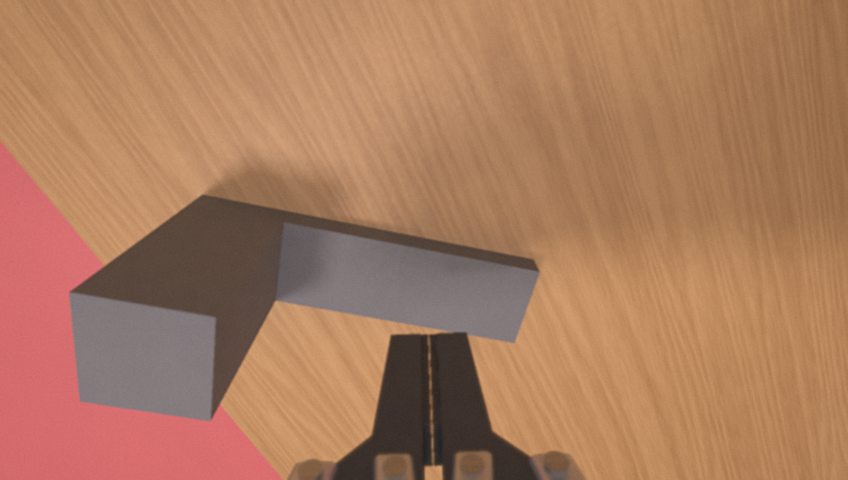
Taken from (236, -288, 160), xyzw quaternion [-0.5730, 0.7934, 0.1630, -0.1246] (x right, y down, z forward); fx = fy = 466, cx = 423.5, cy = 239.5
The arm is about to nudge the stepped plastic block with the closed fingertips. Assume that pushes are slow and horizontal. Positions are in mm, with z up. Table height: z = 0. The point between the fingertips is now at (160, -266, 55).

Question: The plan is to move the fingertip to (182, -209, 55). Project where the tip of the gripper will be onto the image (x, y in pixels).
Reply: (205, 342)

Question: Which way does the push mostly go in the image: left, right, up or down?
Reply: left

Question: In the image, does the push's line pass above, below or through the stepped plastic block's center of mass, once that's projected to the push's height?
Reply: Through it

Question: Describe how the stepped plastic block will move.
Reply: It slides along with almost no turn.
